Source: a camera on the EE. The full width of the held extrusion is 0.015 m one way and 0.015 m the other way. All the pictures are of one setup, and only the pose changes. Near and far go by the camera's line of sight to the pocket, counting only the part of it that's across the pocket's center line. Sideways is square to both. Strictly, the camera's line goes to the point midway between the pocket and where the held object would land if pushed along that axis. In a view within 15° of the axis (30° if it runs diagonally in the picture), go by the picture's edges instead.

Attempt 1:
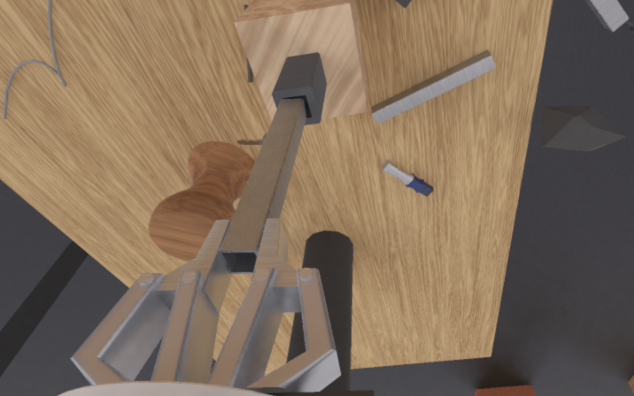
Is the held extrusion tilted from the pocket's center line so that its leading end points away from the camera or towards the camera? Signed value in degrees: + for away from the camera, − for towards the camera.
+0.5

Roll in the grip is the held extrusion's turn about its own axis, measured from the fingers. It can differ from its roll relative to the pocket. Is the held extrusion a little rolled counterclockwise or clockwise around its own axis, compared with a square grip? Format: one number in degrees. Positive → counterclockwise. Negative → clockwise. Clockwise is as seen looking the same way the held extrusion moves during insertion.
0.0

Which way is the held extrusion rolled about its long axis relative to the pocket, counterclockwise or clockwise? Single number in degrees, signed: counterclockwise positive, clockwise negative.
-7.0

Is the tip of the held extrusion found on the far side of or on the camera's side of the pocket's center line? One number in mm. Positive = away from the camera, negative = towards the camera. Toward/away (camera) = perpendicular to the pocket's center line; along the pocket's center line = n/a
0

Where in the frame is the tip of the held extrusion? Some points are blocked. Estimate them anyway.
[293, 109]

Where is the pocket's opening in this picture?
[297, 108]

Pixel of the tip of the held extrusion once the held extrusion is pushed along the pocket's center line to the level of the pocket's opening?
[294, 107]

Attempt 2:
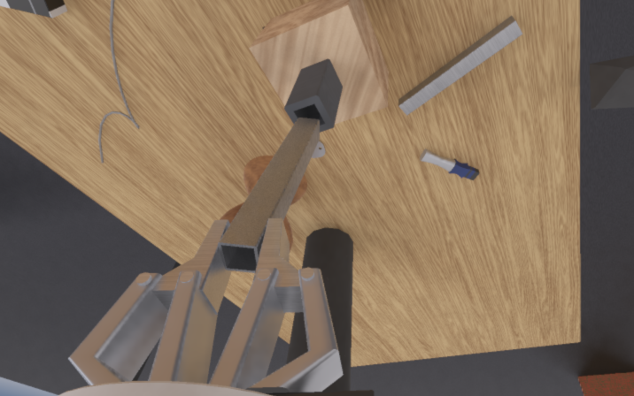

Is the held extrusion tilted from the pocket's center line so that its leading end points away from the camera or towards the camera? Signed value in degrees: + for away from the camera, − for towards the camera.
+8.8

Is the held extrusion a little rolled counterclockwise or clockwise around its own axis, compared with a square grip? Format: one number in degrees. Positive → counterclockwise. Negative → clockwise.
-5.8

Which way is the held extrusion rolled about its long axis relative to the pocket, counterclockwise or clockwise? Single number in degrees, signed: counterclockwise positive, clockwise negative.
-25.5

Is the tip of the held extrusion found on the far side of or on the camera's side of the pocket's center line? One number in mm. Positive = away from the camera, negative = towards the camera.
+2

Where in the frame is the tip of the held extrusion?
[308, 128]

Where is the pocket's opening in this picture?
[309, 117]

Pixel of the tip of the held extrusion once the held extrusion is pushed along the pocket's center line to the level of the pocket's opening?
[311, 120]

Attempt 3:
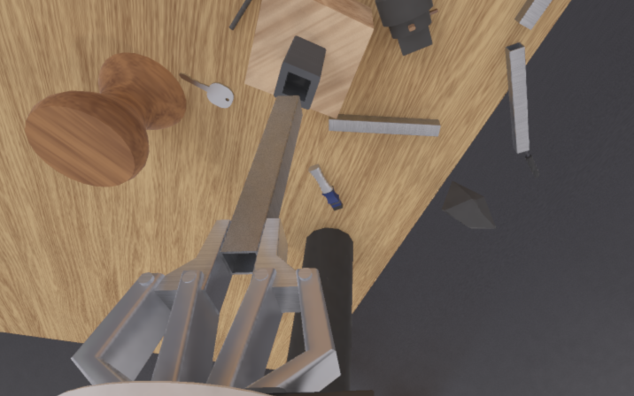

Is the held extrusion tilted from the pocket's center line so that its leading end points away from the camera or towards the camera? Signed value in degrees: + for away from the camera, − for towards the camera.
-2.0

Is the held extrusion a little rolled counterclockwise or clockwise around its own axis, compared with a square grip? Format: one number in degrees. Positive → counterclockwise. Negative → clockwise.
0.0

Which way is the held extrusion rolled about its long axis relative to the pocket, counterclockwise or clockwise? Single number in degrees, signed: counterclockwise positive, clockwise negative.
+25.2

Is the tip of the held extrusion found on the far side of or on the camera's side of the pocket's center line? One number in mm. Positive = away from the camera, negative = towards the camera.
+4

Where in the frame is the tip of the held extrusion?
[289, 106]

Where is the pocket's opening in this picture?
[296, 87]

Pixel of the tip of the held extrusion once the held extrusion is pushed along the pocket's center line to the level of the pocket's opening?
[294, 91]

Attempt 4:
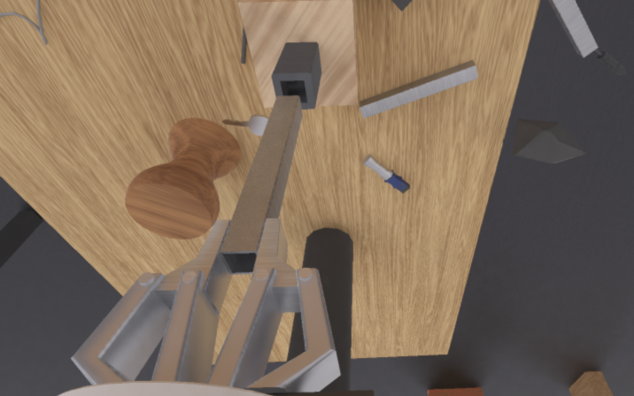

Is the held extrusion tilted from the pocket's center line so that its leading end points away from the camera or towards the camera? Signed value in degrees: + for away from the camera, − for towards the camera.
0.0

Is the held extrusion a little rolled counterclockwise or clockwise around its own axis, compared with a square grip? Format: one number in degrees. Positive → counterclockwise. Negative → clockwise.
0.0

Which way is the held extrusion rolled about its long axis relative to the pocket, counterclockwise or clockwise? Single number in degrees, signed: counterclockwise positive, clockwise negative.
0.0

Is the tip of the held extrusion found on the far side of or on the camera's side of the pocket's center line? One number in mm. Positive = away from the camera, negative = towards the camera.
0

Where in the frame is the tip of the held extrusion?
[289, 106]

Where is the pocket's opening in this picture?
[294, 92]

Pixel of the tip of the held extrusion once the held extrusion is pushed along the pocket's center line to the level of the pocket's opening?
[294, 92]

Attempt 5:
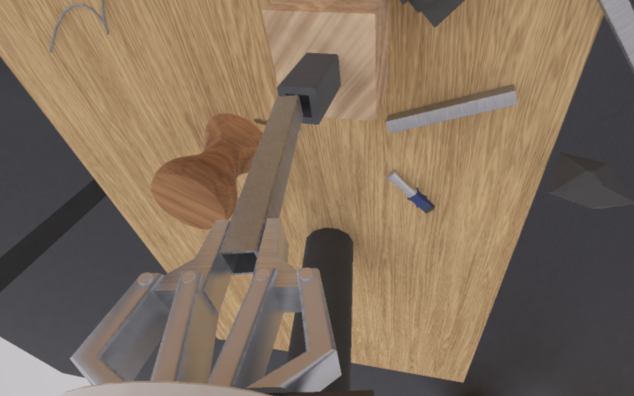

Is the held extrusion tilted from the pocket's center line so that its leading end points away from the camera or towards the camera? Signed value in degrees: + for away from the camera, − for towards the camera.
+7.7

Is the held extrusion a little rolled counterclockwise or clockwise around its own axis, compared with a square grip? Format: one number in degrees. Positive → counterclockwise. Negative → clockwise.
+3.1

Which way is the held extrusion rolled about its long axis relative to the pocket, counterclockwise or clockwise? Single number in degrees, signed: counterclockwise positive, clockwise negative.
+3.1

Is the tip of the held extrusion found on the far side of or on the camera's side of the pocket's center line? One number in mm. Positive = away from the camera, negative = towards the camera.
-1

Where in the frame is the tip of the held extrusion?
[289, 106]

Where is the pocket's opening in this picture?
[298, 106]

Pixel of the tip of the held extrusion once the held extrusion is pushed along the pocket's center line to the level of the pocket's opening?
[294, 100]

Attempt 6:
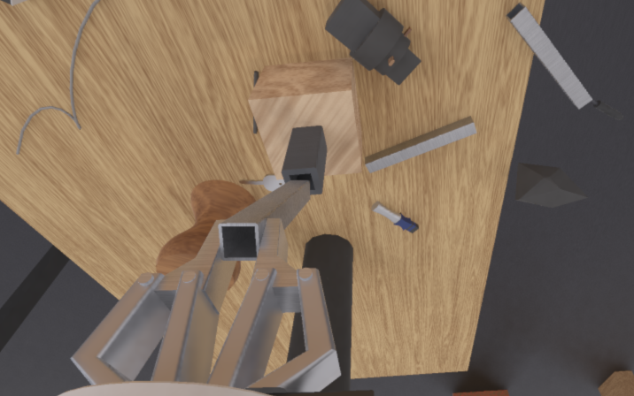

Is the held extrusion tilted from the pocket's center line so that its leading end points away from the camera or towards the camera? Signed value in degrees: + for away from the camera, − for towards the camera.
+31.4

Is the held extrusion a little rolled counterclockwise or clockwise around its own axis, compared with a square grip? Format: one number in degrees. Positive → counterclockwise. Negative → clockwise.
-1.5

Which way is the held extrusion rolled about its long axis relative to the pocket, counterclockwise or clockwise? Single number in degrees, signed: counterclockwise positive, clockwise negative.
-5.7

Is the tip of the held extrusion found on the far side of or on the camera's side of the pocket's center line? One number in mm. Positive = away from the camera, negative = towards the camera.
-2

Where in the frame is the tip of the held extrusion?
[299, 190]

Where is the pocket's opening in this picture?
[302, 182]

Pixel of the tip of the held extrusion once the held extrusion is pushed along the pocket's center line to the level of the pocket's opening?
[301, 180]

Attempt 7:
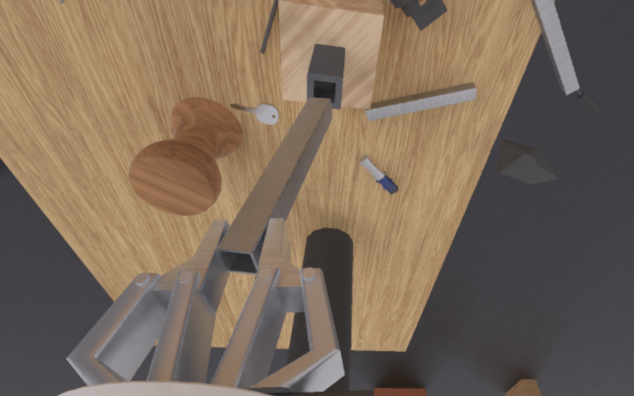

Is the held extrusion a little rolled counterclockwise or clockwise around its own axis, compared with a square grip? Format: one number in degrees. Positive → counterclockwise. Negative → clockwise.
-0.1

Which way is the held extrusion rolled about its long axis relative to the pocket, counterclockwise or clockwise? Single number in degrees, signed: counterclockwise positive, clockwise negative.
+8.8

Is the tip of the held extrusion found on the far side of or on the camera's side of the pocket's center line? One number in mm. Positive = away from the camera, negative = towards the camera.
-10

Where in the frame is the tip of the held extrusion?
[320, 108]

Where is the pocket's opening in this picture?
[324, 92]

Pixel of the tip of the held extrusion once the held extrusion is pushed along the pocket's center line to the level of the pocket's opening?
[325, 79]

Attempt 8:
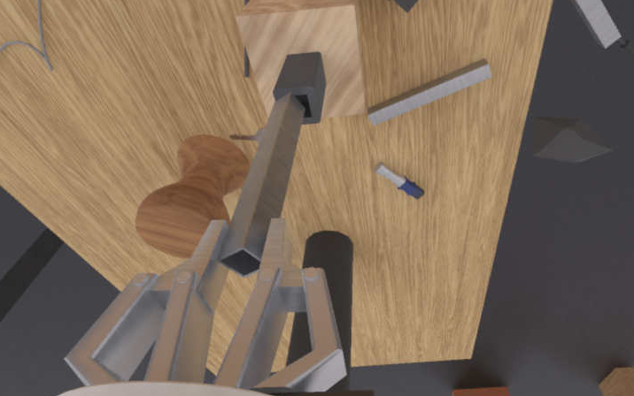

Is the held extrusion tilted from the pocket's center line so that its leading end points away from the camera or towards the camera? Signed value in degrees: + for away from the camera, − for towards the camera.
-0.1

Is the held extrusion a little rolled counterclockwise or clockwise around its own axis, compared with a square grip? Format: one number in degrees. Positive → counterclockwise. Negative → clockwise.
+31.0

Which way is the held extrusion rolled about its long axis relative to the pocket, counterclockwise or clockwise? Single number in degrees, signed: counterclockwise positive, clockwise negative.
+27.3

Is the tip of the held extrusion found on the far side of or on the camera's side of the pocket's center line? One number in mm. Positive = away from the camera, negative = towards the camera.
0

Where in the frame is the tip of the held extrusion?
[289, 106]

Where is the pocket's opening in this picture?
[297, 107]

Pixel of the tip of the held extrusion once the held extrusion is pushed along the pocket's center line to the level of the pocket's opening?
[290, 104]
